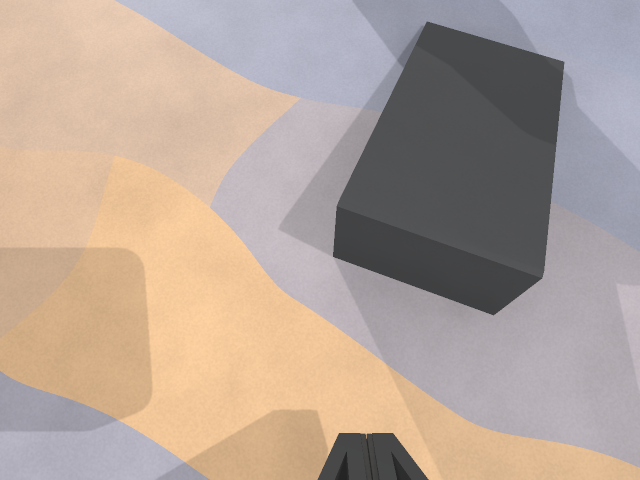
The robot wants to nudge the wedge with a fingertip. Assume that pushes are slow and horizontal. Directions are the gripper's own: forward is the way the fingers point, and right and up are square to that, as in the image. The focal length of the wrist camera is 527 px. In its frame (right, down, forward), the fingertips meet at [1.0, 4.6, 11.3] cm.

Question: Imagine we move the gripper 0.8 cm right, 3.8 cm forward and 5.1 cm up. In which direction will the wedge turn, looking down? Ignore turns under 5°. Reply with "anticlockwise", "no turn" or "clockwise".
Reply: clockwise

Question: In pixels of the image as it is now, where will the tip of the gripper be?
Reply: [389, 189]

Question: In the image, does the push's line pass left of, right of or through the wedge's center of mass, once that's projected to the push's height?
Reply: Left of it

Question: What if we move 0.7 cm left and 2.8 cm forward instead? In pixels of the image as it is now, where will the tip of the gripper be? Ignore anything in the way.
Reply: [331, 385]

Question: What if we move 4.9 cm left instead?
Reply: [137, 454]

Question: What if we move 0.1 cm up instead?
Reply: [365, 451]
